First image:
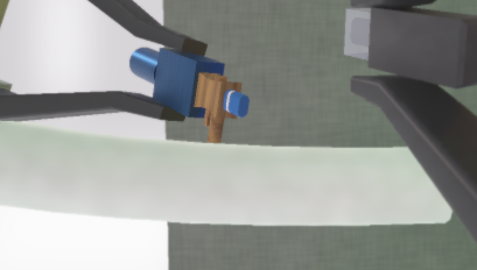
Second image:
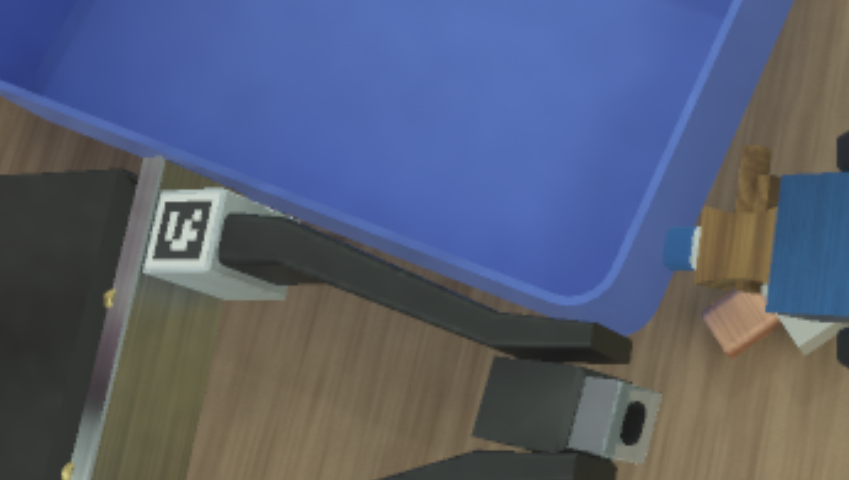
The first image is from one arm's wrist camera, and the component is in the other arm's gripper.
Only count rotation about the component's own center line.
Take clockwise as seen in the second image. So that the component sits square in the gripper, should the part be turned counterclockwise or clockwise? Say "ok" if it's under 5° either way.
counterclockwise
